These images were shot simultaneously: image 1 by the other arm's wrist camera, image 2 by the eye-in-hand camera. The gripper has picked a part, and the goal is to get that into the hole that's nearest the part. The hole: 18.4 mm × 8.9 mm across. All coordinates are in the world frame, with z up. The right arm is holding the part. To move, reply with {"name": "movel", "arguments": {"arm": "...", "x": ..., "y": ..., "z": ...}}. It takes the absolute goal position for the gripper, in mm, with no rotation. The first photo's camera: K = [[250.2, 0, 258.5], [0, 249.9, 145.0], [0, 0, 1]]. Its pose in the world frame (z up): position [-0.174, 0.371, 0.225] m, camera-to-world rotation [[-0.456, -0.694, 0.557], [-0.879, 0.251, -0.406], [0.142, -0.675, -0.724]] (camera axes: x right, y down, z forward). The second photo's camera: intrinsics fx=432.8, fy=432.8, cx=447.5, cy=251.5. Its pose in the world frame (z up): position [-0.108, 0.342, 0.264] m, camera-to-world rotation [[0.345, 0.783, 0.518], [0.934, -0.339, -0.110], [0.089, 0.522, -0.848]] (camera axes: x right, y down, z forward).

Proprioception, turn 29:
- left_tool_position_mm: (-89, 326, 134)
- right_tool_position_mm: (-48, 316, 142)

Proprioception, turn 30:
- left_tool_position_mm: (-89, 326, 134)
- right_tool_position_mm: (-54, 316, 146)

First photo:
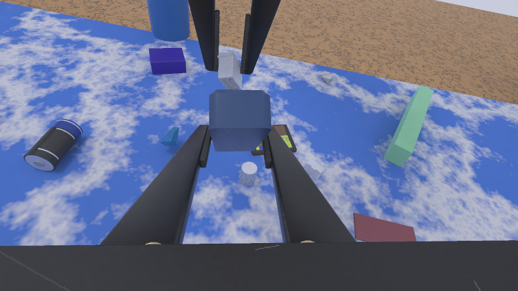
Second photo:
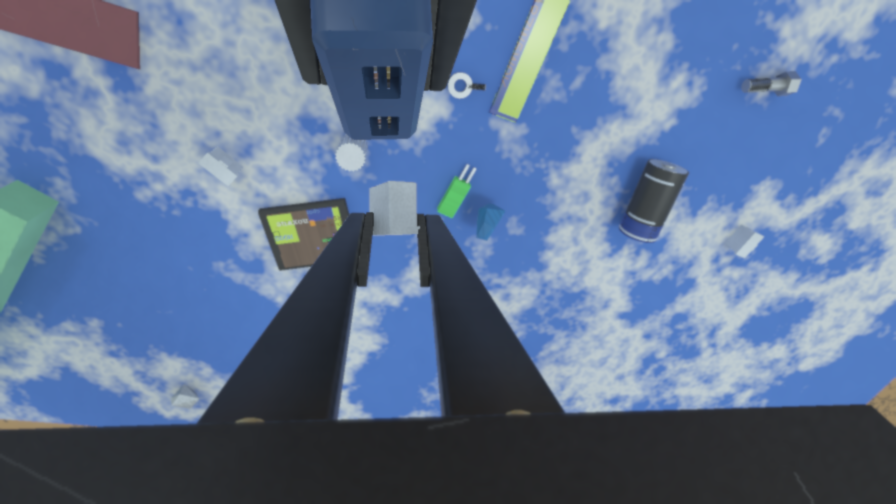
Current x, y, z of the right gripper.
(-54, 316, 146)

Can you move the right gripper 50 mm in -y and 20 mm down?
{"name": "movel", "arguments": {"arm": "right", "x": -54, "y": 266, "z": 126}}
